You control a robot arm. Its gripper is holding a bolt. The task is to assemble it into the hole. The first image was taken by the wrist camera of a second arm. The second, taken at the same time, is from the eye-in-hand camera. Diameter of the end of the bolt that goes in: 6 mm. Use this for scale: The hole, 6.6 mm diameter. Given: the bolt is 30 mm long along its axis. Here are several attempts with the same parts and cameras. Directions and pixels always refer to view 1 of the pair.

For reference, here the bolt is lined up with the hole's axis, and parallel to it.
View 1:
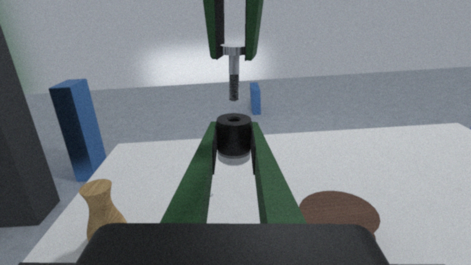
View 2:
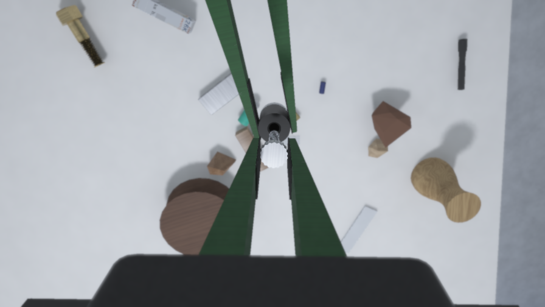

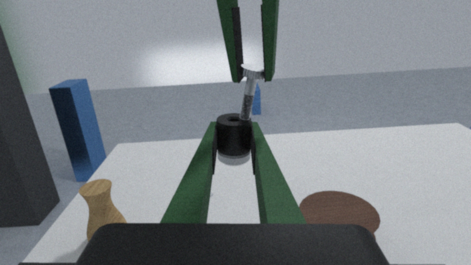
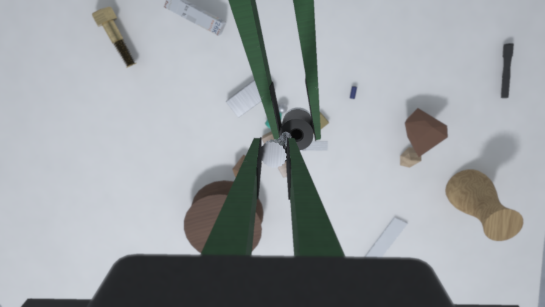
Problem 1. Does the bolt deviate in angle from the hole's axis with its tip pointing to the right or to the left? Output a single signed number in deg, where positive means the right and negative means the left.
-9.1

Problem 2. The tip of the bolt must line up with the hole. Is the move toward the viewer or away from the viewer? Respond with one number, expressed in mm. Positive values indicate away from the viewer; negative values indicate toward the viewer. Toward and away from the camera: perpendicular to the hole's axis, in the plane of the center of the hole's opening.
0.3

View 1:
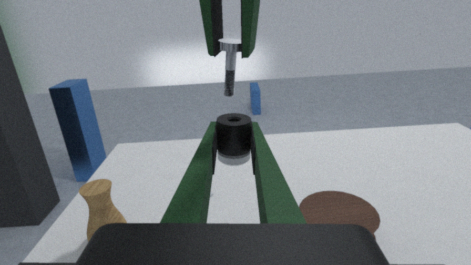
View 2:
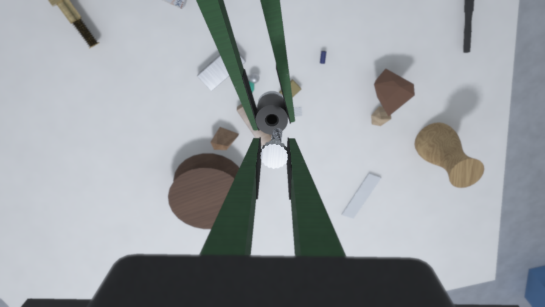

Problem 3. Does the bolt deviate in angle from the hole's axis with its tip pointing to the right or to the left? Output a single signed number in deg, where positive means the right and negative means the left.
-3.3

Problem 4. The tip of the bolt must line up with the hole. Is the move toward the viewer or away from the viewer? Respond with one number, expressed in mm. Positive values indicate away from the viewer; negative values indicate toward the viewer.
-2.3

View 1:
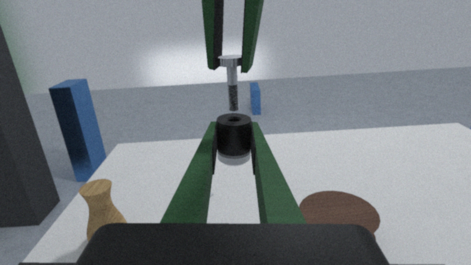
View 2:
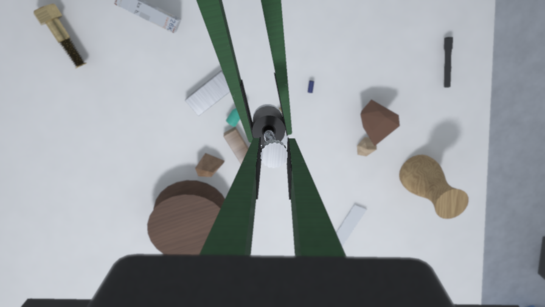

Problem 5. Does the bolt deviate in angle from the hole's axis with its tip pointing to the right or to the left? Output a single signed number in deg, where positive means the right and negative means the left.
3.3

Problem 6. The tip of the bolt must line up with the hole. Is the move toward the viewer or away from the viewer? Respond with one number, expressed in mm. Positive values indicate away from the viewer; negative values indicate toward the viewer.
-0.1

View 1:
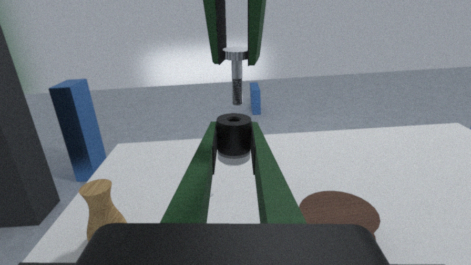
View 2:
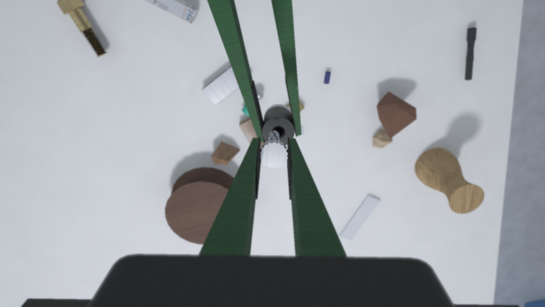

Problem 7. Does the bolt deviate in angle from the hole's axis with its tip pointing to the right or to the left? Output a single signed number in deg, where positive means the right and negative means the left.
1.3

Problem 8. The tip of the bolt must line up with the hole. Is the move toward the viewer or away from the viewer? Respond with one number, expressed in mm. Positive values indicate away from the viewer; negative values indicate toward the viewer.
3.0
